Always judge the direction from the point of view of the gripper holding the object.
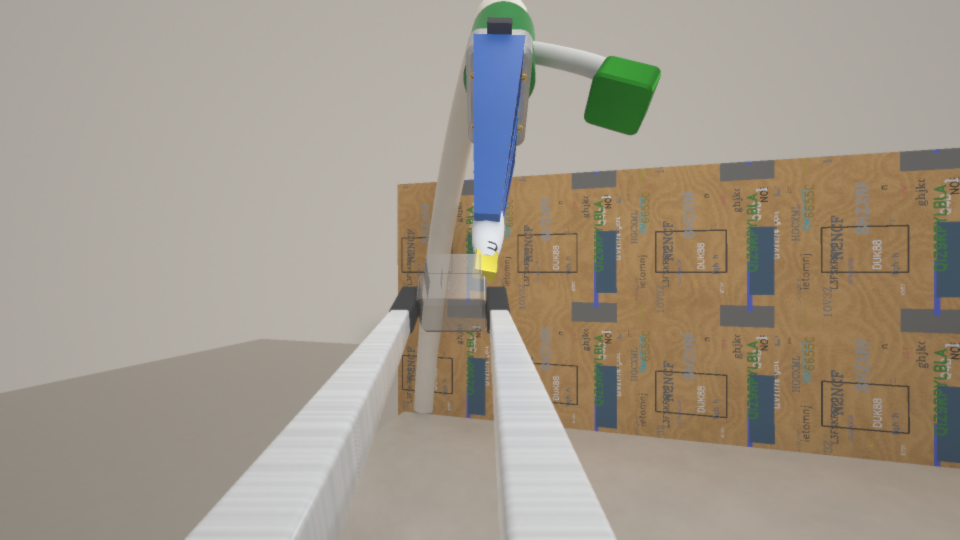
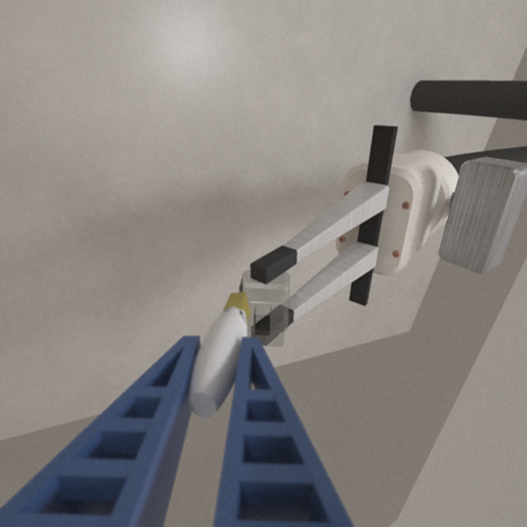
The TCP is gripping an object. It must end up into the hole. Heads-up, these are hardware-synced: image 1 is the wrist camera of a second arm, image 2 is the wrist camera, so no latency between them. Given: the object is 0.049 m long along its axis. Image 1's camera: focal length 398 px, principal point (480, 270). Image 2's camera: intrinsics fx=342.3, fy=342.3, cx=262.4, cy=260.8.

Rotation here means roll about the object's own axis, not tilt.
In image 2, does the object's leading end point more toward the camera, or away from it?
Away
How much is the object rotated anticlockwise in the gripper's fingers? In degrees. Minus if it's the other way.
10
